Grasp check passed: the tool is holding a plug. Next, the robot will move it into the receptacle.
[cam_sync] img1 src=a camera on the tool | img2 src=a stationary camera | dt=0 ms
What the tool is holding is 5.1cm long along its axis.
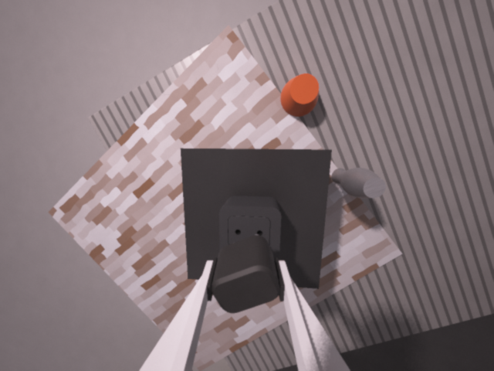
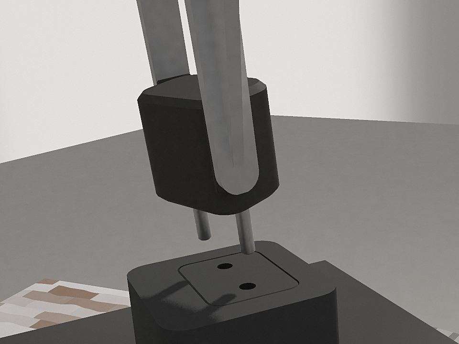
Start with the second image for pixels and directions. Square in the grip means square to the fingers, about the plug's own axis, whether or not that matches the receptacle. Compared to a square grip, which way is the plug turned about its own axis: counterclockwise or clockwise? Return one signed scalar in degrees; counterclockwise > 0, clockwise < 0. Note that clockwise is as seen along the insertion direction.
24
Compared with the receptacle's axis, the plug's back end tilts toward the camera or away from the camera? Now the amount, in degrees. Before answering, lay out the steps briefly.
Tip at [226, 244]
10 mm back along its center line: [221, 216]
If it were straight, that would be at [223, 214]
The difference has a component of 1.2 px toward the camera
At about 0.97 px/mm, that's 1.2 / 0.97 = 1.2 mm
Its back end leans asin(1.2 / 10) = 7° that way, so its tip points away from the camera
So: Toward, 7 deg
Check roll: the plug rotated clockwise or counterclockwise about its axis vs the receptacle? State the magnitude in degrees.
Counterclockwise, 24 deg
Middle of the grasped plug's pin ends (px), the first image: [246, 240]
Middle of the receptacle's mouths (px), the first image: [248, 232]
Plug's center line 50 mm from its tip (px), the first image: [245, 291]
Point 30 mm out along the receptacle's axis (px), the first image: [245, 251]
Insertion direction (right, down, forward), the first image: [0.10, -0.18, 0.98]
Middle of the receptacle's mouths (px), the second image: [235, 275]
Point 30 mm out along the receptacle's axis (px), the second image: [227, 184]
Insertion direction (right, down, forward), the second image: [0.09, 0.97, 0.24]
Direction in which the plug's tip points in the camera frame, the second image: [0.15, 0.92, 0.35]
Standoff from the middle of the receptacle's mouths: 10.3 mm
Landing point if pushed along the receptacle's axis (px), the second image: [228, 275]
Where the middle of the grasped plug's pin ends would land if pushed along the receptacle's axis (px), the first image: [247, 234]
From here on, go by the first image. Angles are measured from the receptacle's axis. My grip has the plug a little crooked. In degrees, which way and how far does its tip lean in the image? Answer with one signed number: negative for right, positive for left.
6°
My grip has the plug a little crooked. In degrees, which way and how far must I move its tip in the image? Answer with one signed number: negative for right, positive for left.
-6°
